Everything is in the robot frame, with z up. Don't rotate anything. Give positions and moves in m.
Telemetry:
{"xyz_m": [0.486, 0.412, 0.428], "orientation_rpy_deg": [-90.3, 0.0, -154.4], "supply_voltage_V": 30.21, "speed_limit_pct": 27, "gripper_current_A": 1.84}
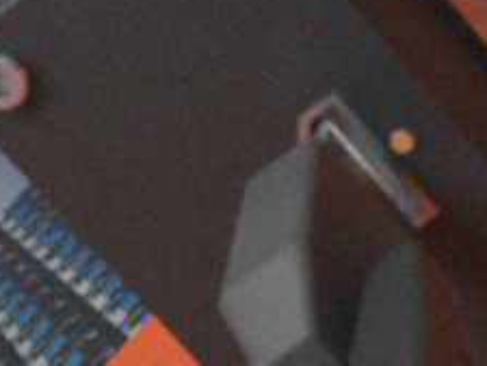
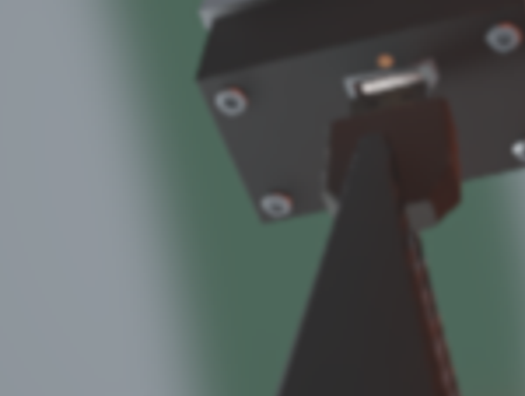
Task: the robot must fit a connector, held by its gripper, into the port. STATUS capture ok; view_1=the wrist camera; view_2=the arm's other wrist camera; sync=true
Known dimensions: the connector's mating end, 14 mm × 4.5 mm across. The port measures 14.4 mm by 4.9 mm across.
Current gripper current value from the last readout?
1.84 A
